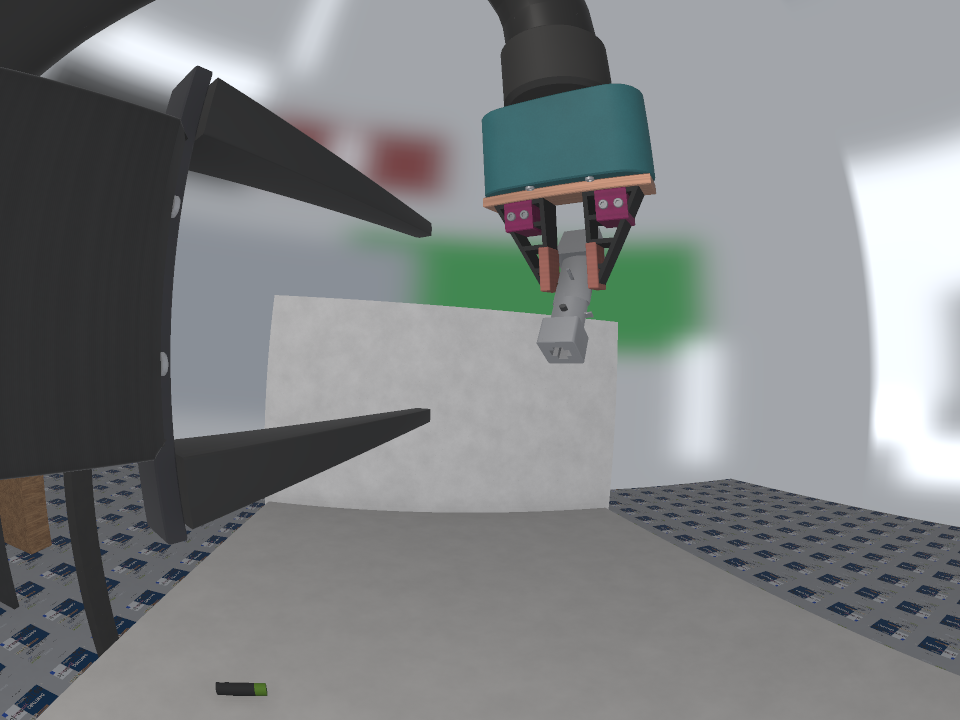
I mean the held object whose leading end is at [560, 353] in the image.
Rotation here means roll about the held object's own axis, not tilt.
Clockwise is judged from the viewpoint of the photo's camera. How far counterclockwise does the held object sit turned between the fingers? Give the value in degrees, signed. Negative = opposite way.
1
